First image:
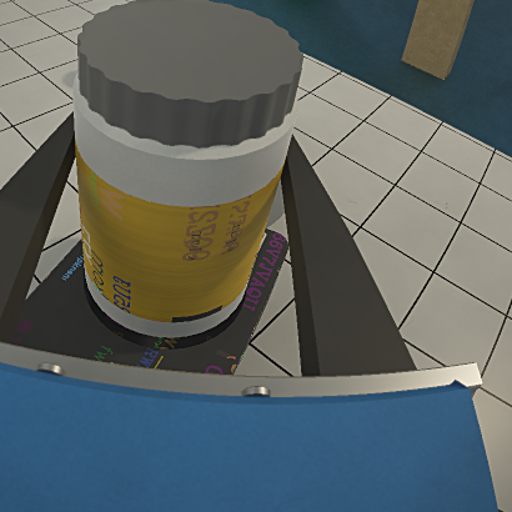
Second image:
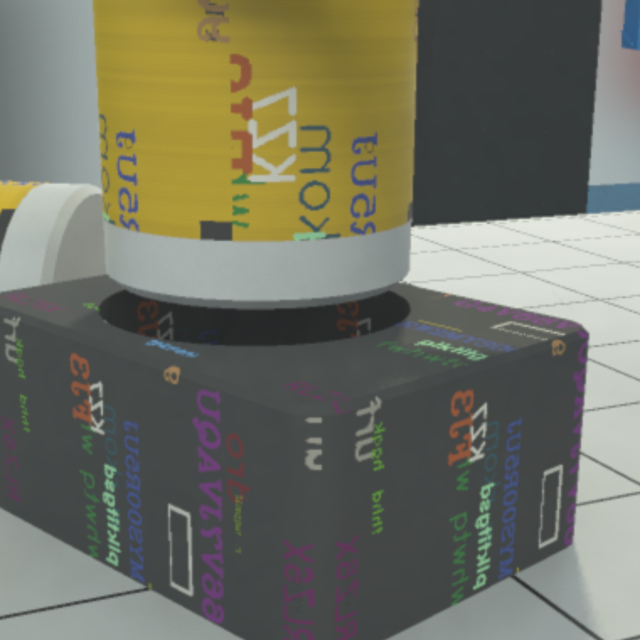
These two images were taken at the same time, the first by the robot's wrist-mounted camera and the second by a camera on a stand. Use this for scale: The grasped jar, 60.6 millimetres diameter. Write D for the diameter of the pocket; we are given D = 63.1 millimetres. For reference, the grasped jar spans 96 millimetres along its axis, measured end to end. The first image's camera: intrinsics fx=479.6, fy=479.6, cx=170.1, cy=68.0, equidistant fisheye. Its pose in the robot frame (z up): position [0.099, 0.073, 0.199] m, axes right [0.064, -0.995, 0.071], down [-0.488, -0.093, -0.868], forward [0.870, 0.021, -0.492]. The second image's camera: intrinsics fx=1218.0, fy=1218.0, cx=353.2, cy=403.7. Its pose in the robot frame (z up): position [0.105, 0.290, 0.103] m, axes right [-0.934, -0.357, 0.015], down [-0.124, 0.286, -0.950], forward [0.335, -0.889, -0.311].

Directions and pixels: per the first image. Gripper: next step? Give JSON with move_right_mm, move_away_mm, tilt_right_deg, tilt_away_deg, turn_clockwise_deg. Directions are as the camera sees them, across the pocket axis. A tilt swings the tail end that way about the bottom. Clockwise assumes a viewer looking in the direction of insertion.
{"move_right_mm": -0.1, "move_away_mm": 0.8, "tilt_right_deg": 0, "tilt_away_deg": 0, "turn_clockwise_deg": 0}
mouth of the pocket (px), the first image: [165, 278]
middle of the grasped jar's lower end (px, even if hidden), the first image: [166, 270]
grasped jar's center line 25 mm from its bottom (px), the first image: [171, 227]
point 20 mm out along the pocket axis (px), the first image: [169, 246]
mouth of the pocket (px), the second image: [256, 305]
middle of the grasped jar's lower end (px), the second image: [259, 275]
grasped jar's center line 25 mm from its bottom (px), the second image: [258, 149]
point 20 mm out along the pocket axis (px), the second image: [255, 206]
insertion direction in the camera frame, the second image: [-0.01, 0.95, 0.31]
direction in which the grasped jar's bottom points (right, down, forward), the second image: [-0.02, 0.95, 0.31]
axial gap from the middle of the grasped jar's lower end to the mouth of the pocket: 6 mm
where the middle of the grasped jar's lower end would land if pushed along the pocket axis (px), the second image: [259, 305]
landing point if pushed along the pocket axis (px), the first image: [165, 279]

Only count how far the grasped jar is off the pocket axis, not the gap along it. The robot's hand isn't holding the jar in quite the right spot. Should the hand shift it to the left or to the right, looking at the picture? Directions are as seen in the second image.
It should shift it to the left.

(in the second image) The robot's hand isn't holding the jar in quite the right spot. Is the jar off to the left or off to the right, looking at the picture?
It's off to the right.
